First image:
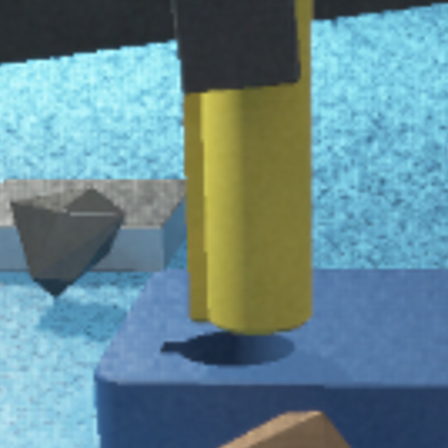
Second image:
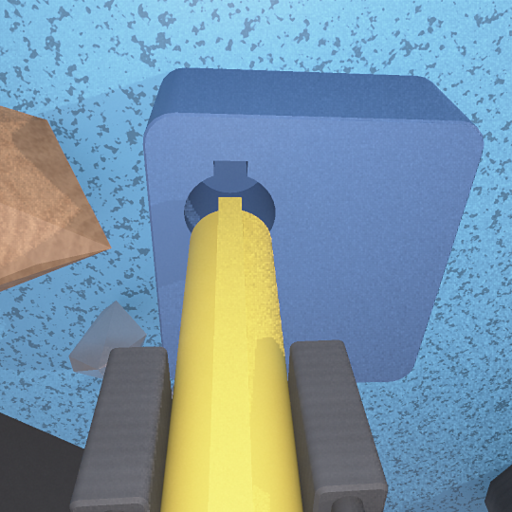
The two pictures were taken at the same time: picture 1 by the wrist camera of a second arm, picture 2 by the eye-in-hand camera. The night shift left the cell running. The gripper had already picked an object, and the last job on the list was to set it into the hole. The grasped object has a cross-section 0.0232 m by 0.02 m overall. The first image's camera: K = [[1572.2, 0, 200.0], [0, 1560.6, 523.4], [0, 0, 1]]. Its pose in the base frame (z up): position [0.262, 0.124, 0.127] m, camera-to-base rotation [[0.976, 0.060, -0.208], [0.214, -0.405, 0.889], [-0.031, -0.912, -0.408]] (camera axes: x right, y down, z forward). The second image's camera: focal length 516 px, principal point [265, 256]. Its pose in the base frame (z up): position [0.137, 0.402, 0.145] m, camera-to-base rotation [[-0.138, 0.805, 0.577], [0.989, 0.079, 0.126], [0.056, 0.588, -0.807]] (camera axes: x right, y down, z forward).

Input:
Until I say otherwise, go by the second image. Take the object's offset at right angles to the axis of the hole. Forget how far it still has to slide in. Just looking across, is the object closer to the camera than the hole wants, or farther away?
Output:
farther away
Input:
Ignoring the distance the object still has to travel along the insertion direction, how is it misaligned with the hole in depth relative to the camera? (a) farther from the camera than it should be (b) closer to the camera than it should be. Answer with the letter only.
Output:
a
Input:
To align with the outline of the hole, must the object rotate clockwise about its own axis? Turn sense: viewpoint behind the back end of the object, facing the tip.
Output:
yes
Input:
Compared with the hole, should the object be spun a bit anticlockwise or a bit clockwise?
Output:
clockwise
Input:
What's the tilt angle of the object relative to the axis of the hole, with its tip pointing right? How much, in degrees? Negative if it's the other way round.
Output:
0
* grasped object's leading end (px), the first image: [259, 321]
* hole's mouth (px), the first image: [236, 347]
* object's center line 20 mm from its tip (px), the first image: [258, 218]
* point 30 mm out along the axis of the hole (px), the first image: [233, 194]
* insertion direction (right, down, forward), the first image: [0.03, 0.91, 0.41]
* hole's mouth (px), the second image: [230, 214]
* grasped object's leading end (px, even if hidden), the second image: [231, 241]
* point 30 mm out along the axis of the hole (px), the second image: [230, 291]
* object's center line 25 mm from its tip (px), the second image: [231, 309]
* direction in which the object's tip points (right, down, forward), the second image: [-0.06, -0.59, 0.81]
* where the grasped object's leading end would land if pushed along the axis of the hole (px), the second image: [230, 229]
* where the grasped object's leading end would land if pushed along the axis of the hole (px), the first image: [260, 347]
